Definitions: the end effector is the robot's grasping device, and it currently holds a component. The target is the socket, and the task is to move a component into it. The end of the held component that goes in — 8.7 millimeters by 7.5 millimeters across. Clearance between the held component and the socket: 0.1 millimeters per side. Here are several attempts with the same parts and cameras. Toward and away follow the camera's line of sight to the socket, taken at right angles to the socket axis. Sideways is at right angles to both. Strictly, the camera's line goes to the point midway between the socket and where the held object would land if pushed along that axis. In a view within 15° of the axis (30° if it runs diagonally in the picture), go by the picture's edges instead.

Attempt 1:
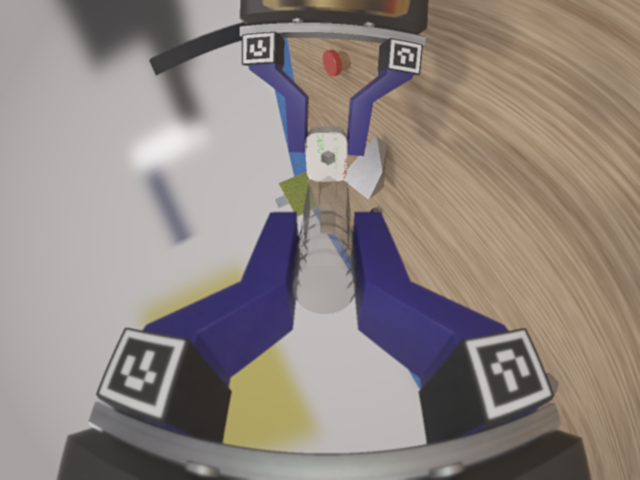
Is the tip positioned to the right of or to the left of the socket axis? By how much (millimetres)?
0 mm
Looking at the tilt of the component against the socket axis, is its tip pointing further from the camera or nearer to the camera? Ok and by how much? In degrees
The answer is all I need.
nearer, 1 degree
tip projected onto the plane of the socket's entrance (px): (328, 166)
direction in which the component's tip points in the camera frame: [0.04, -0.64, 0.77]
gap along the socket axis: 23 mm

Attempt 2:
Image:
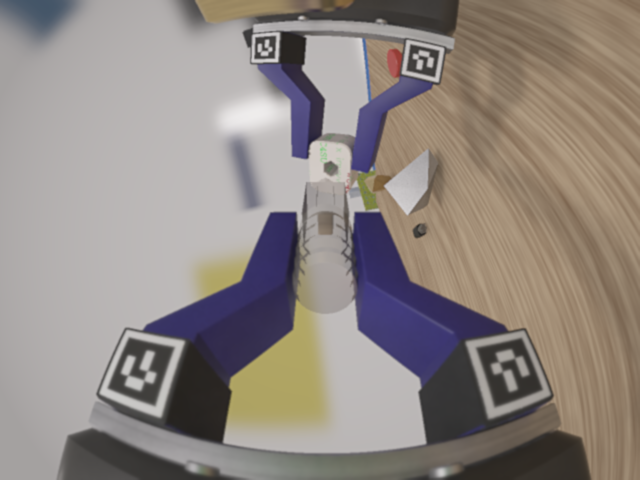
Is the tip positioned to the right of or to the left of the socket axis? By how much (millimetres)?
right, 3 mm
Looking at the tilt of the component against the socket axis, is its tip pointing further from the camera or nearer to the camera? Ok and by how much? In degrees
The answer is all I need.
further, 14 degrees
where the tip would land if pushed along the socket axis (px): (333, 176)
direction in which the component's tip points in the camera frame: [0.01, -0.62, 0.78]
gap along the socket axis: 11 mm

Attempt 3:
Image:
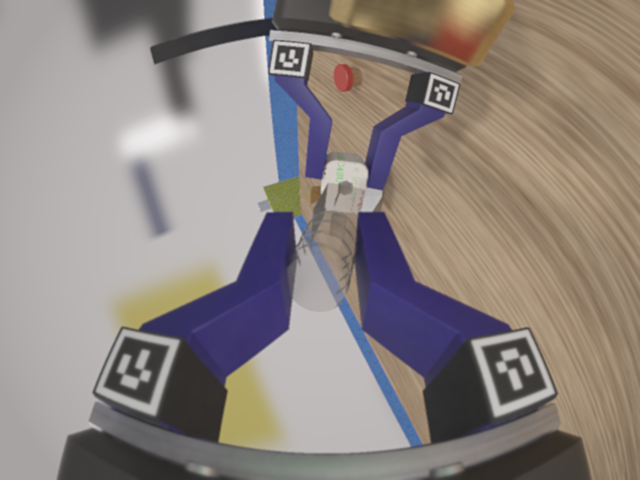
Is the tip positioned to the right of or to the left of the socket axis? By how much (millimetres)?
right, 1 mm
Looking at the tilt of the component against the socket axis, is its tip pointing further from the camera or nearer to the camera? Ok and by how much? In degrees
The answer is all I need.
further, 4 degrees
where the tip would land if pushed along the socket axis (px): (346, 182)
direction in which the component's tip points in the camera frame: [0.23, -0.57, 0.79]
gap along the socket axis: 10 mm

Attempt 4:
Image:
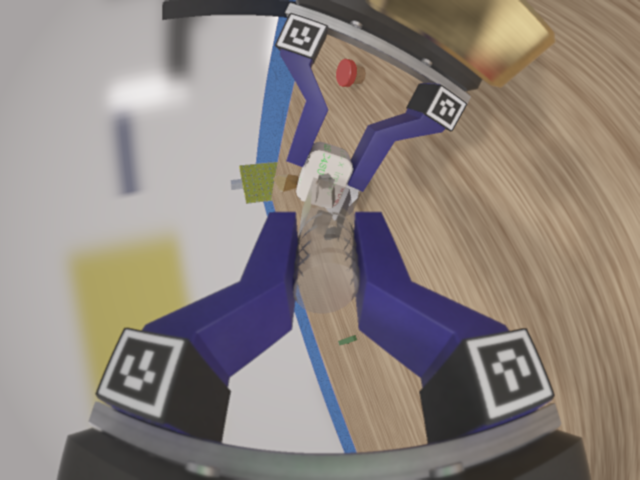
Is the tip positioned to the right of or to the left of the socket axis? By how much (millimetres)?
0 mm
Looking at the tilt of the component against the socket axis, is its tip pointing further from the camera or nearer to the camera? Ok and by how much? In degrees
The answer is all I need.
0 degrees
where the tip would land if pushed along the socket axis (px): (325, 181)
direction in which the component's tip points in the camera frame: [0.01, -0.62, 0.78]
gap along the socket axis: 4 mm

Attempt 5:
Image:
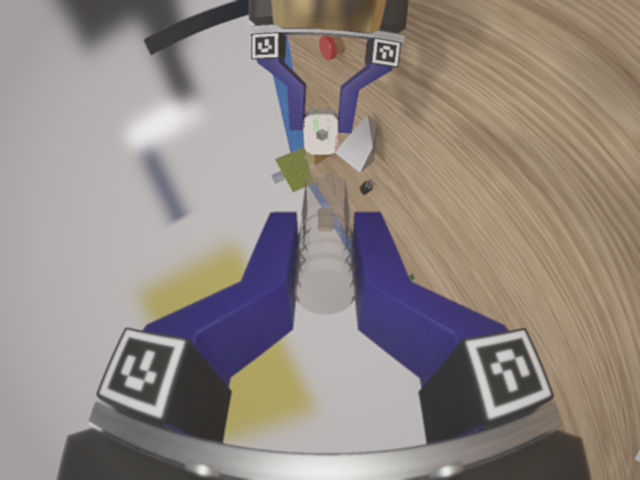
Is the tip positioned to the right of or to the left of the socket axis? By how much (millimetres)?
right, 2 mm
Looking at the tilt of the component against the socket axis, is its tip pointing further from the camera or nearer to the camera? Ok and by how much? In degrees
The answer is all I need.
further, 1 degree
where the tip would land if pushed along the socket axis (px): (325, 136)
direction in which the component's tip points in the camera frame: [0.01, -0.68, 0.73]
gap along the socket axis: 59 mm

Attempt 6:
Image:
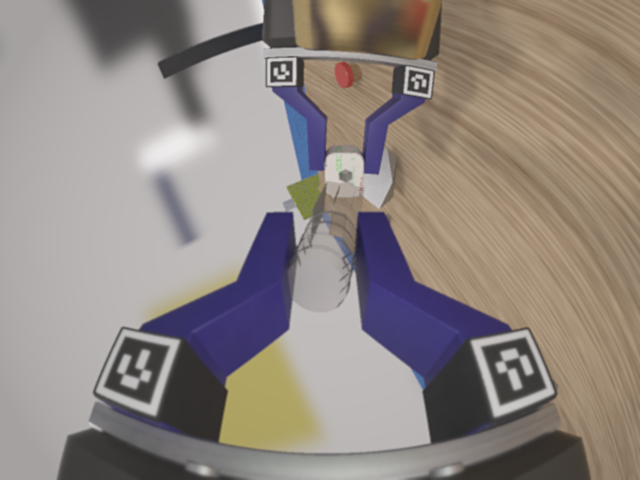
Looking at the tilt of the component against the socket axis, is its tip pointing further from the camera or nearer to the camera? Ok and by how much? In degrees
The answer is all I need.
further, 2 degrees
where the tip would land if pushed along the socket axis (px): (345, 166)
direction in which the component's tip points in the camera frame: [0.22, -0.59, 0.78]
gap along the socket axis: 30 mm

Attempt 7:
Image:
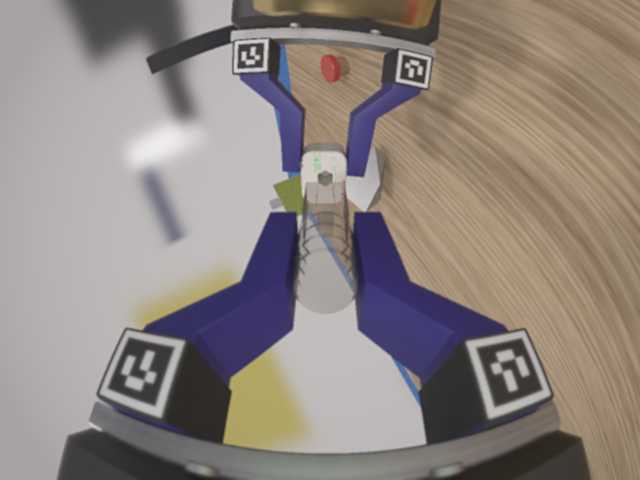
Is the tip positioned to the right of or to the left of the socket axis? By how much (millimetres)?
0 mm
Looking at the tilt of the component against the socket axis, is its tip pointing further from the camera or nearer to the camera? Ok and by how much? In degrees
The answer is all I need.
0 degrees
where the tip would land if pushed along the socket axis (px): (325, 178)
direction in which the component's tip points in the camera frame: [0.01, -0.62, 0.78]
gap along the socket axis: 8 mm

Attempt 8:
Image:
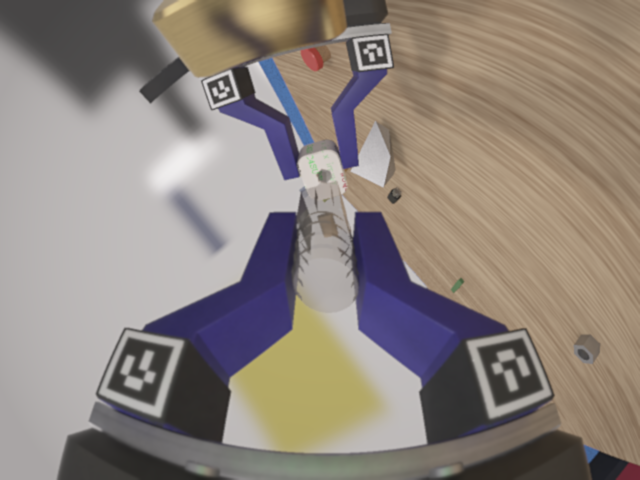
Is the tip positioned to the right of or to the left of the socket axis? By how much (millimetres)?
left, 1 mm
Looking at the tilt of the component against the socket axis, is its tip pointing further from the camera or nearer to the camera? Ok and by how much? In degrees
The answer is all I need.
further, 8 degrees
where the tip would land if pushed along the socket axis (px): (323, 173)
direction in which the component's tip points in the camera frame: [0.00, -0.58, 0.81]
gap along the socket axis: 16 mm
